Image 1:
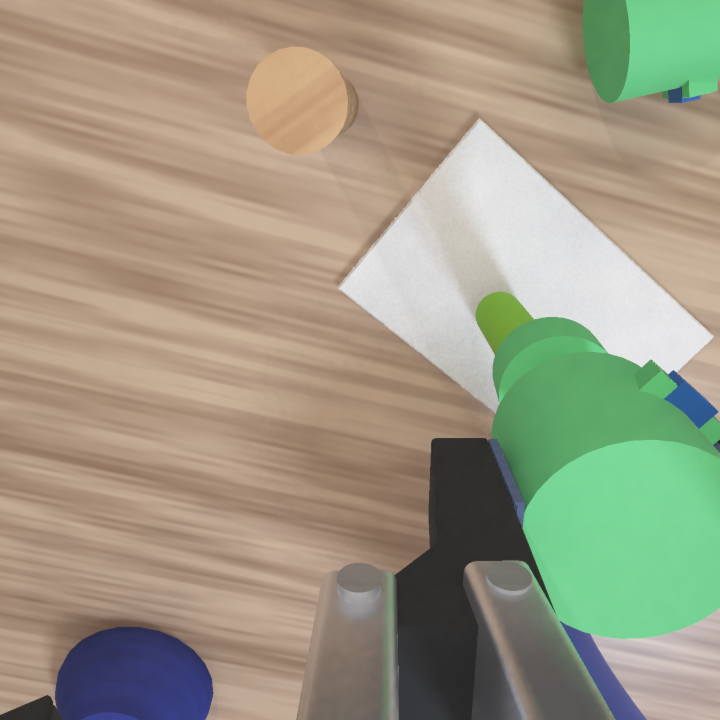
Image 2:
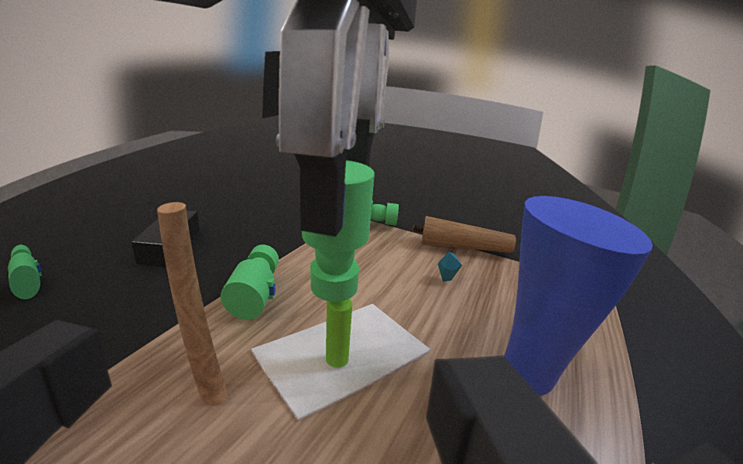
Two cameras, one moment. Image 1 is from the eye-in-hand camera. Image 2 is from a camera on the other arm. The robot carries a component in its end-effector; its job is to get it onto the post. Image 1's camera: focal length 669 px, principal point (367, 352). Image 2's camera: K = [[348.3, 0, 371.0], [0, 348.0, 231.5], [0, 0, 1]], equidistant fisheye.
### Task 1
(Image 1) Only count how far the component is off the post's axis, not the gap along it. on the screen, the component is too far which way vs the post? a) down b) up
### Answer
b

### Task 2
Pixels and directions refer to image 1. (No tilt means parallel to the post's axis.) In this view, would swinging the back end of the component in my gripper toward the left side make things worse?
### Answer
Yes

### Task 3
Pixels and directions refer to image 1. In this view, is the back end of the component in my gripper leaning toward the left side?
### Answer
Yes

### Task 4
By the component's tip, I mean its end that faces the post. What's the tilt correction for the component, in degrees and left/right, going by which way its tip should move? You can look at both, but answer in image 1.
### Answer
5° left
